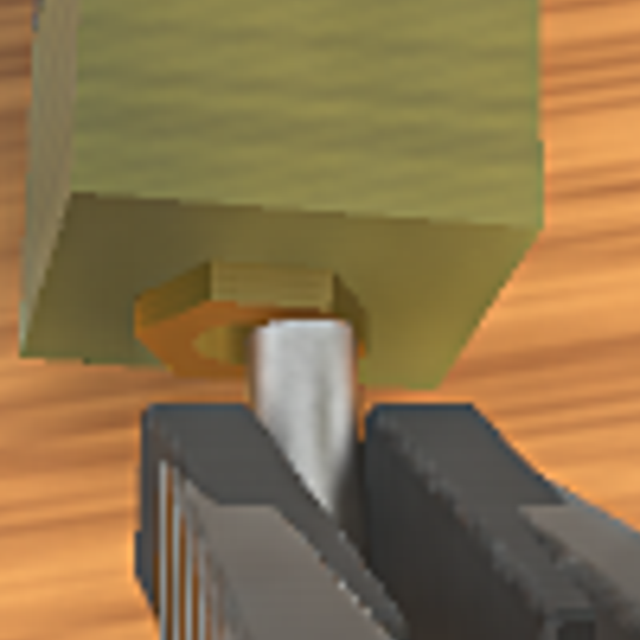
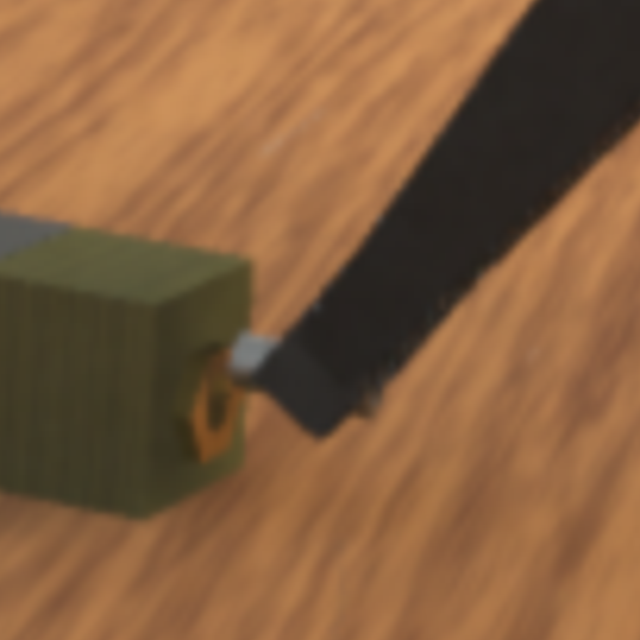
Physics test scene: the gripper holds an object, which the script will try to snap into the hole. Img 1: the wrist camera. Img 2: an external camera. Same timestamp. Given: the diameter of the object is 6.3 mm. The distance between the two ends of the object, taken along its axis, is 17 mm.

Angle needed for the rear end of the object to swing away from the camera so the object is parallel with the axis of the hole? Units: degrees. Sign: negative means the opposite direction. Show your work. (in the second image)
Tip at [239, 360]
10 mm back along its center line: [321, 379]
If it were straight, that would be at [319, 375]
The difference has a component of 3.4 px away from the camera
At about 3.37 px/mm, that's 3.4 / 3.37 = 1.0 mm
Its rear end leans asin(1.0 / 10) = 6° that way, so its tip points toward the camera
Answer: -6
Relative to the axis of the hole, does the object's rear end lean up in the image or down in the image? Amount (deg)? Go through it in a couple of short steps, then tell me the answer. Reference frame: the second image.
Tip at [239, 360]
10 mm back along its center line: [321, 379]
If it were straight, that would be at [319, 375]
The difference has a component of 3.5 px down in the image
At about 9.03 px/mm, that's 3.5 / 9.03 = 0.4 mm
Its rear end leans asin(0.4 / 10) = 2° that way, so its tip points up in the image
Answer: down, 2°
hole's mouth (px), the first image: [251, 344]
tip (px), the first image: [300, 337]
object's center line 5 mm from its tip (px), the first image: [305, 420]
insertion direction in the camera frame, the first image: [0.09, -0.94, 0.33]
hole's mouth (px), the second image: [218, 404]
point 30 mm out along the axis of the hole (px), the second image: [460, 451]
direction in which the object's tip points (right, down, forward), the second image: [-0.94, -0.25, 0.22]
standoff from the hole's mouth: 1.4 mm
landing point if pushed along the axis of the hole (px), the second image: [228, 358]
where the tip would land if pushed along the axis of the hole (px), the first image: [300, 314]
